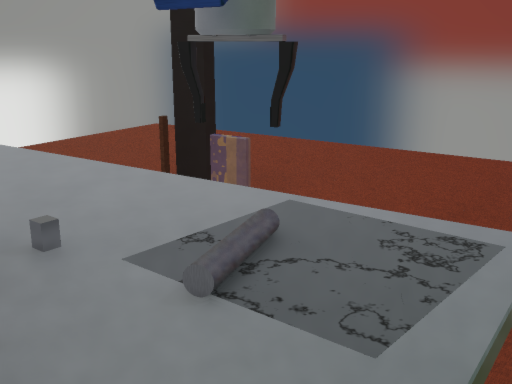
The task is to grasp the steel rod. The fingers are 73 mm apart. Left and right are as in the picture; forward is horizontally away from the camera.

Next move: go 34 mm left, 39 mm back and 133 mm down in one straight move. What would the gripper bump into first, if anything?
Nothing
